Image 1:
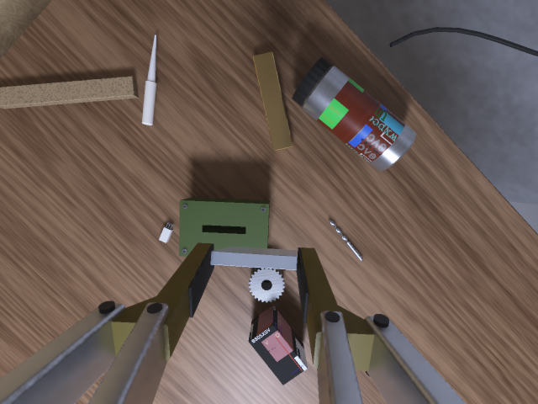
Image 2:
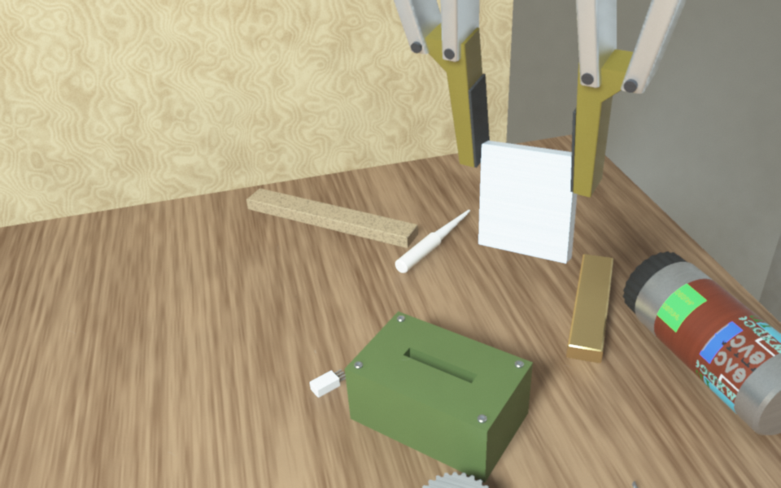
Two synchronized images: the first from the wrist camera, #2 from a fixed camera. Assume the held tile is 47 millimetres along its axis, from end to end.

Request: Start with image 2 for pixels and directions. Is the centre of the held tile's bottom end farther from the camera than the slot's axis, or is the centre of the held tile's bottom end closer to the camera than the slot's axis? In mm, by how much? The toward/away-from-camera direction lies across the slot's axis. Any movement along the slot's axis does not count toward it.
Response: Closer, 15.6 mm
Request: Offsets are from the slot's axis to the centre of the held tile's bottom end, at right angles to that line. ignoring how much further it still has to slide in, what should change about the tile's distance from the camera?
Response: make it farther
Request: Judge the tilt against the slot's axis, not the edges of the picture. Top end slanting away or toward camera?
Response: away
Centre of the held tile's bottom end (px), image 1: (264, 253)
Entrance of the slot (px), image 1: (224, 229)
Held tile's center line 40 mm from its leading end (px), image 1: (255, 259)
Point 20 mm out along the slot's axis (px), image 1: (219, 233)
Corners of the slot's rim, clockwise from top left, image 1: (202, 224), (246, 226), (245, 234), (202, 232)
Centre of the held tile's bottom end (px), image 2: (523, 251)
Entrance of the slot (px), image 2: (439, 364)
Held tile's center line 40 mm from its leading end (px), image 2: (528, 165)
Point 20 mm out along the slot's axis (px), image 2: (439, 337)
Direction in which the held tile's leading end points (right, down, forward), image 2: [0.02, 0.92, 0.39]
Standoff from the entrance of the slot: 88.8 mm
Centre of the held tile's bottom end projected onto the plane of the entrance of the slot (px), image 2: (513, 389)
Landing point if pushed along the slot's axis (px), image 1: (267, 228)
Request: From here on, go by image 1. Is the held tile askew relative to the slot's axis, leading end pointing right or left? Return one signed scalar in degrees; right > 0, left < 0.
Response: 5
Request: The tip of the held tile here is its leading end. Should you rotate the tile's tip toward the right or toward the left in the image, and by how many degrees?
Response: Toward the left, 5°
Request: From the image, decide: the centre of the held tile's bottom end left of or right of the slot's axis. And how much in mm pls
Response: Right, 42.3 mm
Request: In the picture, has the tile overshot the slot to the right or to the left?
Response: It has overshot to the right.
